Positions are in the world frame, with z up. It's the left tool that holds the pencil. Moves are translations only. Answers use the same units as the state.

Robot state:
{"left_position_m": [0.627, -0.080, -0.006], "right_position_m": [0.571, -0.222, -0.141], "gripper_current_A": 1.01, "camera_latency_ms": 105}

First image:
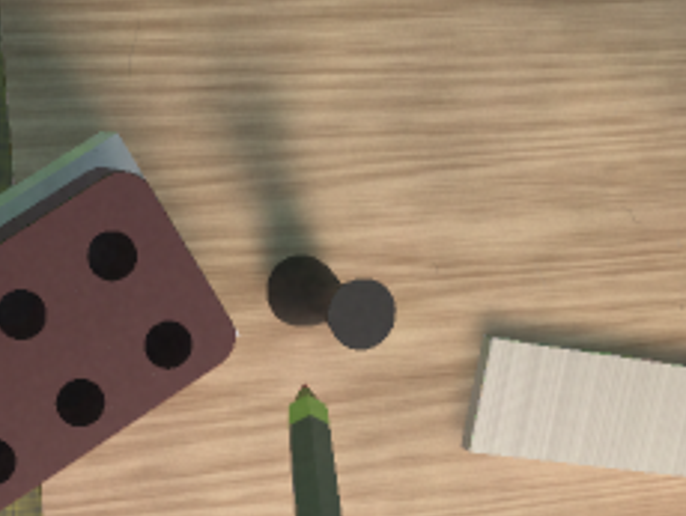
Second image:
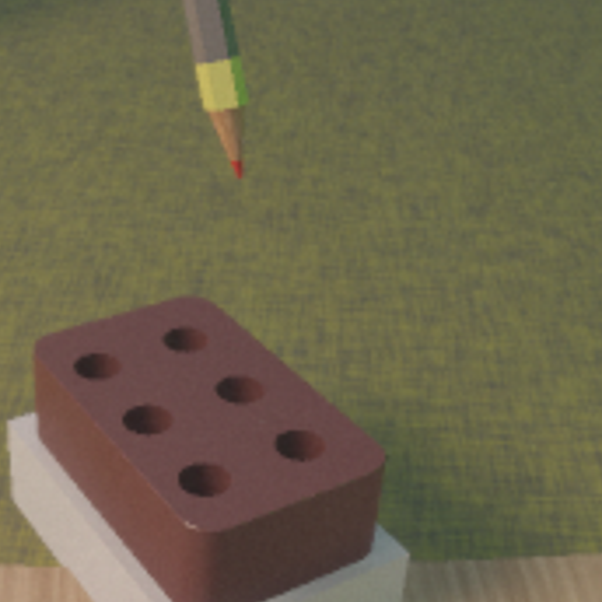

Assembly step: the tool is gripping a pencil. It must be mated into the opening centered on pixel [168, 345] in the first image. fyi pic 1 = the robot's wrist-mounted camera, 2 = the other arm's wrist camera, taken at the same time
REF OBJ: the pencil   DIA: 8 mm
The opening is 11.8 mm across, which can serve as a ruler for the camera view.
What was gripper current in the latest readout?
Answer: 1.01 A
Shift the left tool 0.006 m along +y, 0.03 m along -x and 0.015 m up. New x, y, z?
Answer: [0.597, -0.074, 0.009]
